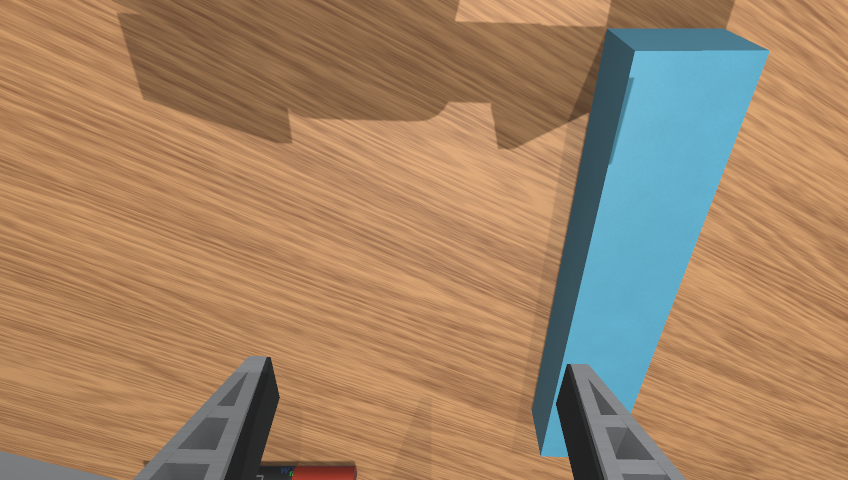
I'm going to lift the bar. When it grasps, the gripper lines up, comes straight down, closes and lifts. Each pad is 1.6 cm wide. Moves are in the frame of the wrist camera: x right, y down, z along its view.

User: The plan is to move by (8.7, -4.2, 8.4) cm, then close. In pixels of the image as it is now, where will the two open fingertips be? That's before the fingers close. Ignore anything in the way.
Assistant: (539, 224) and (710, 229)

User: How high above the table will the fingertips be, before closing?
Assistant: 1.0 cm

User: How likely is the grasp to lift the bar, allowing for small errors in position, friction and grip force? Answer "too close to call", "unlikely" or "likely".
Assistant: likely
